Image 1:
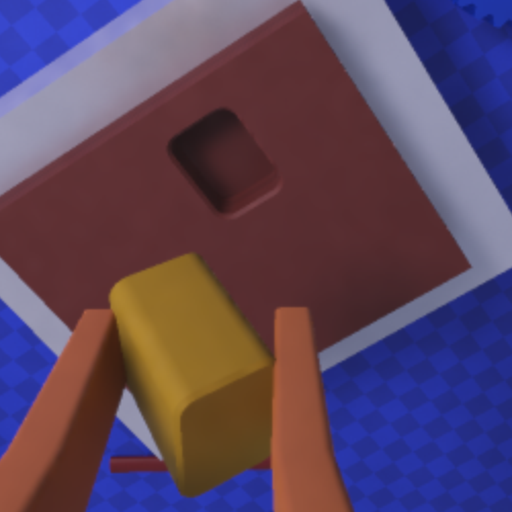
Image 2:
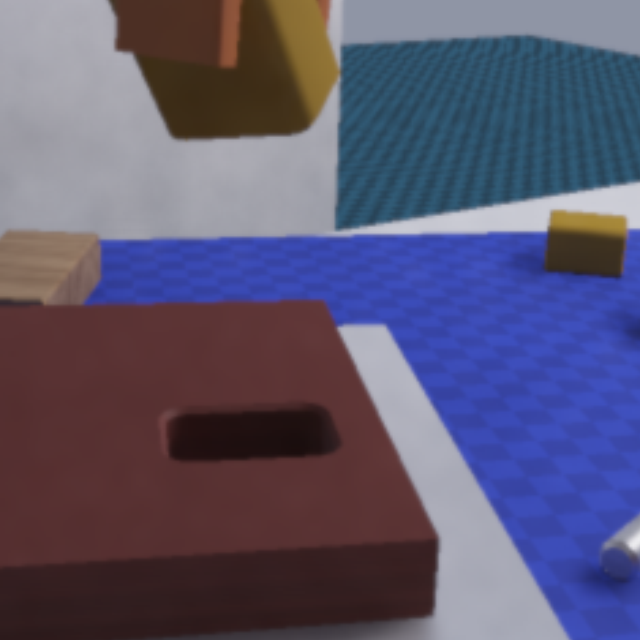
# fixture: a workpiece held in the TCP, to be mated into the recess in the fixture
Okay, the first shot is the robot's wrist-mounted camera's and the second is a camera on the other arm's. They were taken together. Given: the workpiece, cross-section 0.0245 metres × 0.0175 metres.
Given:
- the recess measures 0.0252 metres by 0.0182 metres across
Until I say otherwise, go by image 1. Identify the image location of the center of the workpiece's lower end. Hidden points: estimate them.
[159, 313]
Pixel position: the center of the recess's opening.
[226, 165]
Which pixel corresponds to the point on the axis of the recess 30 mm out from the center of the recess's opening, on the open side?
[229, 231]
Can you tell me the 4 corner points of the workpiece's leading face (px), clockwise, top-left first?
[110, 282], [197, 249], [202, 339], [123, 374]
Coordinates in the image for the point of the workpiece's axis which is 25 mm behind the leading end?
[225, 423]
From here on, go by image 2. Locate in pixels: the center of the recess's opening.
[249, 430]
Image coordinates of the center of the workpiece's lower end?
[256, 106]
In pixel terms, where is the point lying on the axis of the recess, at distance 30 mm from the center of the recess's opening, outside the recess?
[250, 243]
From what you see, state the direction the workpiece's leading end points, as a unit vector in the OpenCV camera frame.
[0.25, 0.69, 0.68]
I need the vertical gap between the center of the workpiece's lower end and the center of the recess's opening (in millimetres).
47.2 mm
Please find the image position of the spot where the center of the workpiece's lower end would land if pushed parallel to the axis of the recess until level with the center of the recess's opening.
[254, 393]
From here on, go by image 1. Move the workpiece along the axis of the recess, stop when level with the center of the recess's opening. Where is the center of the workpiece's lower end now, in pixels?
[173, 188]
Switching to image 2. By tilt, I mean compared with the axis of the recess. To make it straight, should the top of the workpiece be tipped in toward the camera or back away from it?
It should be tipped 21 degrees back away from the camera.
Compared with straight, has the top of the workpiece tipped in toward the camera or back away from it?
It has tipped 21 degrees in toward the camera.
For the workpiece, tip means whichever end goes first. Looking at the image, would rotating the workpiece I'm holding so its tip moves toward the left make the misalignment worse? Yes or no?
No
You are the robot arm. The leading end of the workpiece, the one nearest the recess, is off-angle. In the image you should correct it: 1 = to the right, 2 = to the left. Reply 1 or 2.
2
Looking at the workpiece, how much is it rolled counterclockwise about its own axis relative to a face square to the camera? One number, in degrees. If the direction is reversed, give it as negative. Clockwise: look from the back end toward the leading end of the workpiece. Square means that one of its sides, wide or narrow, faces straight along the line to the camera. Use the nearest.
-32
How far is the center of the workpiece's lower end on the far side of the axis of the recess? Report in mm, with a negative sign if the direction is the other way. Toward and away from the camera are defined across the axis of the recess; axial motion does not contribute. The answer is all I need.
14.2
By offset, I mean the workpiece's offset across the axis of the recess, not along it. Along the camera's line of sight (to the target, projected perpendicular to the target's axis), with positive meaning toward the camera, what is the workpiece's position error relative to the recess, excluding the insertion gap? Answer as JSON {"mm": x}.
{"mm": -14.2}
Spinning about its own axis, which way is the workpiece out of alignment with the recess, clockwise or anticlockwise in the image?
It's out clockwise.
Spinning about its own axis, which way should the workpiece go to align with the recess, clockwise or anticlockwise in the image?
It should go anticlockwise.
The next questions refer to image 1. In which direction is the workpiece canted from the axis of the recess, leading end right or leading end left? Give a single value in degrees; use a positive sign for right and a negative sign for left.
-27
